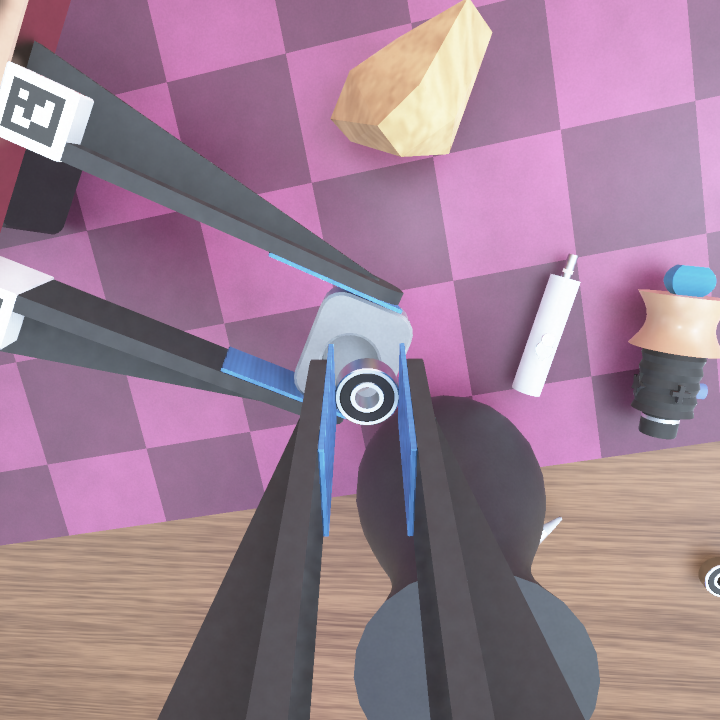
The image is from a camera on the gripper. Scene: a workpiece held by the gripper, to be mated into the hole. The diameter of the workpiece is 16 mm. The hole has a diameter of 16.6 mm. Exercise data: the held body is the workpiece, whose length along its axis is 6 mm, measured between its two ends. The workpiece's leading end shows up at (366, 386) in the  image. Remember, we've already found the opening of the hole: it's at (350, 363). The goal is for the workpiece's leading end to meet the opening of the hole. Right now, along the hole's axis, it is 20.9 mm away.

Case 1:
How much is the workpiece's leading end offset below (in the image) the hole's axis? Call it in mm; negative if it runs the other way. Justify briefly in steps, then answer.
Leading end at (366, 386), hole at (350, 363)
Gap along the axis ≈ 20.9 mm
Pushed straight in, it lands at (366, 365)
Its miss has a component of 1.9 px toward the bottom of the picture
Scale that way ≈ 3.33 px/mm
Offset = 1.9 / 3.33 = 0.6 mm
So: 0.6
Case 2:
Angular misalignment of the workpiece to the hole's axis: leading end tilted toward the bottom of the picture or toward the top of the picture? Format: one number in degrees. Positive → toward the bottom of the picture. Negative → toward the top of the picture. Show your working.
Leading end at (366, 386)
10 mm back along its center line: (367, 405)
If it were straight, that would be at (366, 398)
The difference has a component of 7.3 px toward the bottom of the picture
At about 3.96 px/mm, that's 7.3 / 3.96 = 1.8 mm
Its back end leans asin(1.8 / 10) = 10° that way, so its leading end points toward the top of the picture
So: -10
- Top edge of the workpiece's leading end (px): (366, 358)
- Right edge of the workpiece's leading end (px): (397, 386)
